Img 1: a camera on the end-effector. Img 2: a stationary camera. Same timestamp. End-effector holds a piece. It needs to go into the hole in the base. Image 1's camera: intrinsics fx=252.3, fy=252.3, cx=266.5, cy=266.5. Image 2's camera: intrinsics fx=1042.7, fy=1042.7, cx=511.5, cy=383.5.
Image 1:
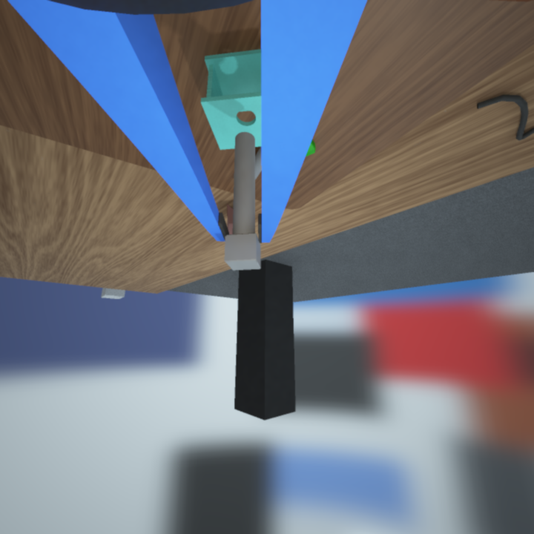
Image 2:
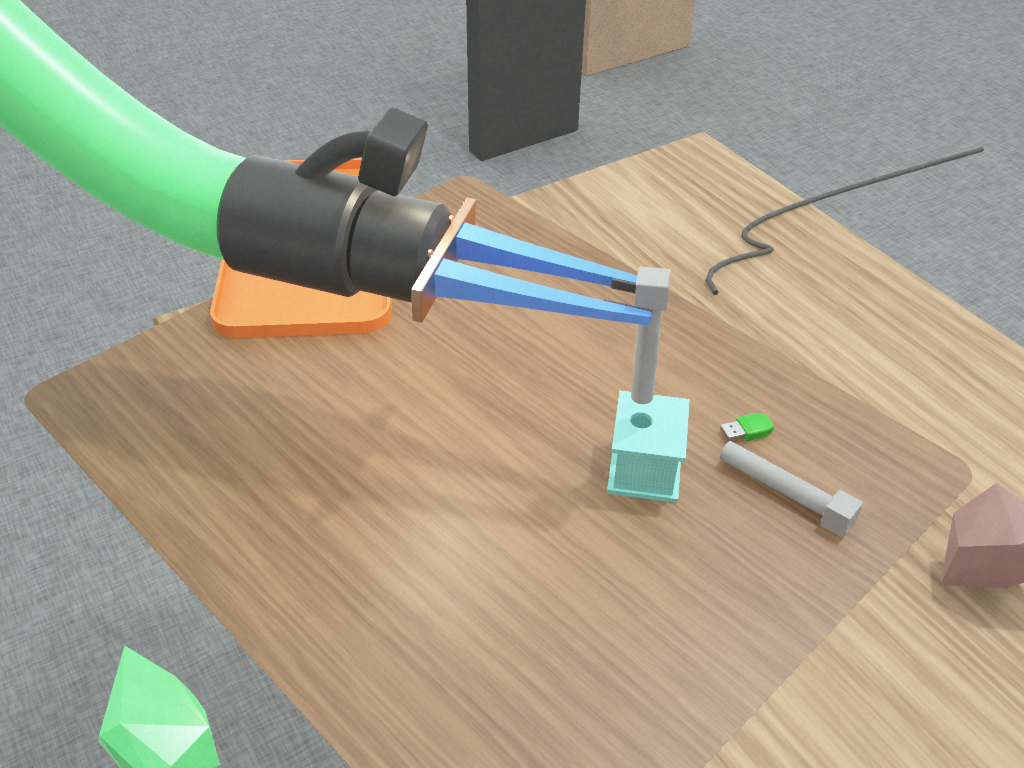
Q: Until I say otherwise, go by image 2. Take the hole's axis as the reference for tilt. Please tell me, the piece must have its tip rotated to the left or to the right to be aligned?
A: To the left.
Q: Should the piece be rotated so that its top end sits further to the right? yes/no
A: yes
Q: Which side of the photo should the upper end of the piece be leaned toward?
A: The right.
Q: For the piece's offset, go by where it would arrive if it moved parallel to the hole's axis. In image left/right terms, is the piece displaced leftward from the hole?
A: Yes
